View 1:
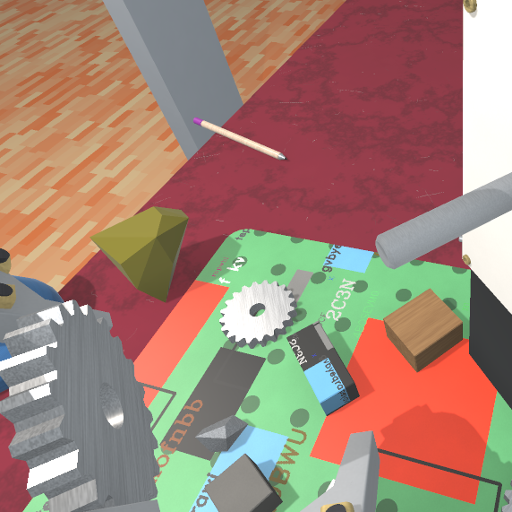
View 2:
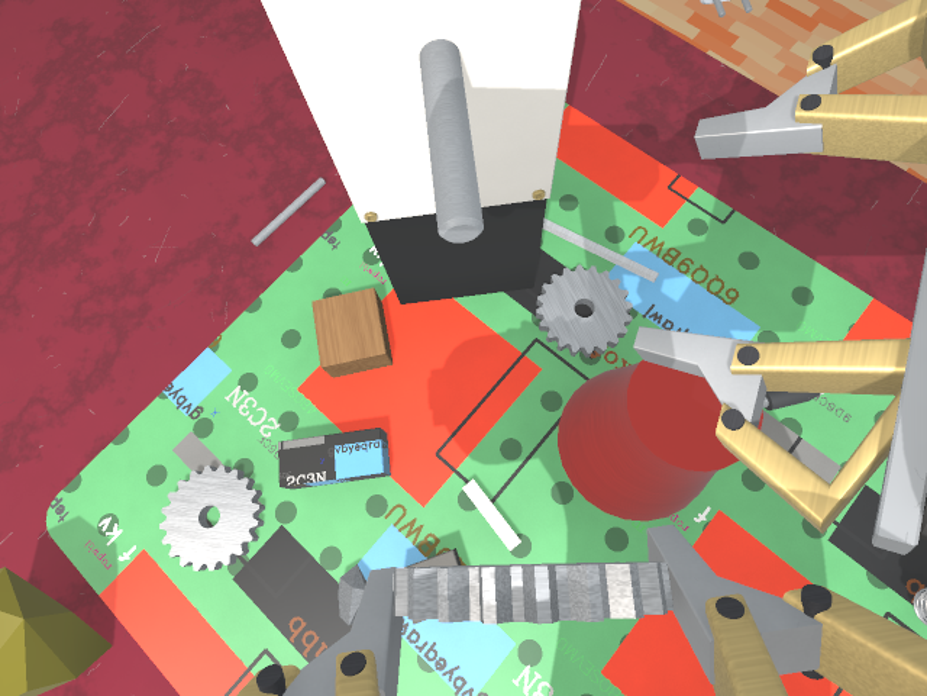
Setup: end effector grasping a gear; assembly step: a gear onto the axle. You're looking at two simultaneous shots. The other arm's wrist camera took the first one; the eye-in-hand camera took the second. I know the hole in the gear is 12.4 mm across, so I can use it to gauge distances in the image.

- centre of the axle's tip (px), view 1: x=382, y=254
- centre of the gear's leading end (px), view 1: x=111, y=405
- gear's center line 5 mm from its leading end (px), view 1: x=90, y=414
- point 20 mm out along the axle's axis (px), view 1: x=323, y=282
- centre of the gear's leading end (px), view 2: x=526, y=564
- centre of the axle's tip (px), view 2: x=461, y=234
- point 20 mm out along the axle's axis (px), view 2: x=470, y=305
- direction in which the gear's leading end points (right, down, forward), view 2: [-0.02, -0.93, 0.35]
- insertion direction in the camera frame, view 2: [-0.11, -0.95, 0.31]
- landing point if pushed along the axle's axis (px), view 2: x=481, y=232
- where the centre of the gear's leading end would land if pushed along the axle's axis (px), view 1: x=390, y=266
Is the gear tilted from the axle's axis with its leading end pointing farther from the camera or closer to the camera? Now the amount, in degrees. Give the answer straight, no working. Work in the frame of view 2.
farther, 3.2 degrees
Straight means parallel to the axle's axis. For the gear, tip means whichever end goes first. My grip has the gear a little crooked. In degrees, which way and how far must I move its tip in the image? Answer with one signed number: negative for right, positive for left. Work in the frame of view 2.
4.7°
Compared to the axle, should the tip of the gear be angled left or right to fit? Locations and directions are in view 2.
Left.
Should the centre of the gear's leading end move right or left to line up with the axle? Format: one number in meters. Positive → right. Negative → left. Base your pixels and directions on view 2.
-0.0052
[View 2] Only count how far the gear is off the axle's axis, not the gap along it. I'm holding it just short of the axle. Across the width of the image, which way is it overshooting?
To the right.
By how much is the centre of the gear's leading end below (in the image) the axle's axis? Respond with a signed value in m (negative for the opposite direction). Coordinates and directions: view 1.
0.0044
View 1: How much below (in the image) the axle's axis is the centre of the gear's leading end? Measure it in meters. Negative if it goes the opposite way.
0.0044
